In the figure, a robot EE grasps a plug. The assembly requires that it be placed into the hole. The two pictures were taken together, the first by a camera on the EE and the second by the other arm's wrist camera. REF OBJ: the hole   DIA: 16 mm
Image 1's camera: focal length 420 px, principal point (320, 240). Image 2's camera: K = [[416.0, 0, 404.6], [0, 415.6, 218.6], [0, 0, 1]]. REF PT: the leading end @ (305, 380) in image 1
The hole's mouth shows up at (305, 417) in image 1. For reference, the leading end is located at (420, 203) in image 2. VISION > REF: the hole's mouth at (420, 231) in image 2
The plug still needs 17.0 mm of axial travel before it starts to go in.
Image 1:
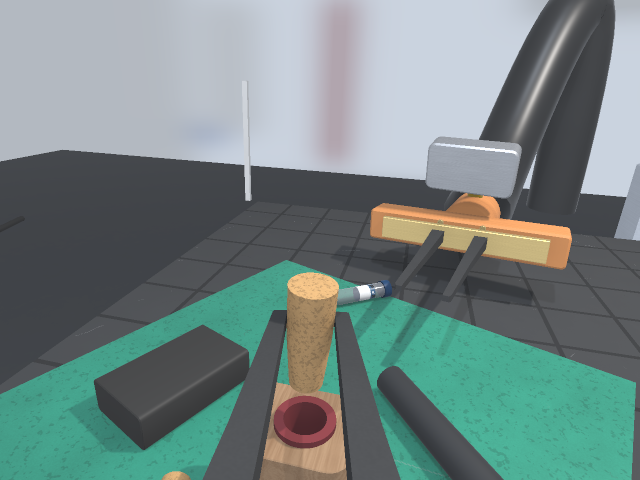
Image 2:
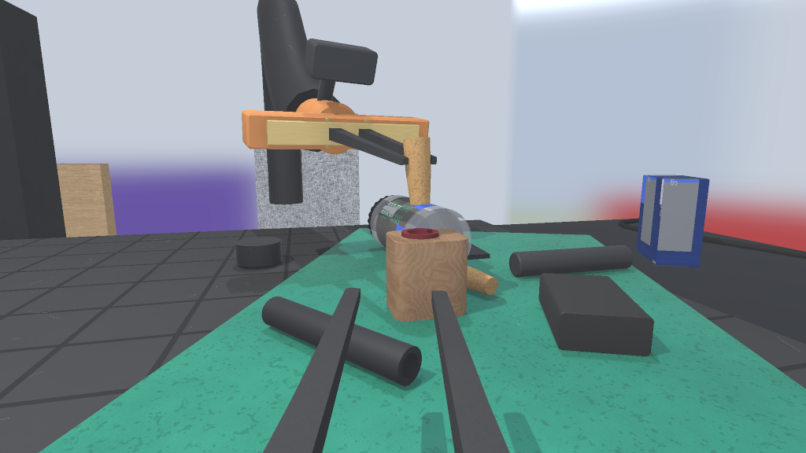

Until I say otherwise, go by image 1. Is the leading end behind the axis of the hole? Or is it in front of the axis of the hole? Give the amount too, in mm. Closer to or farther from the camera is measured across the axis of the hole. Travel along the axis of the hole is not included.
in front, 0.3 mm
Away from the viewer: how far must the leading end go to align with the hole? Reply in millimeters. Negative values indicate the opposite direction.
0.3
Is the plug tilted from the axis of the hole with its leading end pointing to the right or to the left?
left
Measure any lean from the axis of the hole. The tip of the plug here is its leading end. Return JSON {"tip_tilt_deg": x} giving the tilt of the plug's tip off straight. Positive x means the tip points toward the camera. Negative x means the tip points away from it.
{"tip_tilt_deg": -4}
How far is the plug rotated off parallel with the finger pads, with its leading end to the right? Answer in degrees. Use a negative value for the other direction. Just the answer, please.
-2
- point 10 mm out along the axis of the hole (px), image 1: (305, 396)
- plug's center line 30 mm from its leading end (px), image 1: (311, 309)
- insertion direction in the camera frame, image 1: [-0.03, 0.93, 0.36]
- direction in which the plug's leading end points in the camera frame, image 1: [-0.07, 0.91, 0.42]
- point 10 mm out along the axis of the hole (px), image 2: (420, 215)
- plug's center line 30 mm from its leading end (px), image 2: (417, 153)
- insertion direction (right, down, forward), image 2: [0.00, 0.99, 0.16]
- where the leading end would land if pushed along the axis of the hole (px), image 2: (419, 231)
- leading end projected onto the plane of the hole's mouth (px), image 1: (304, 418)
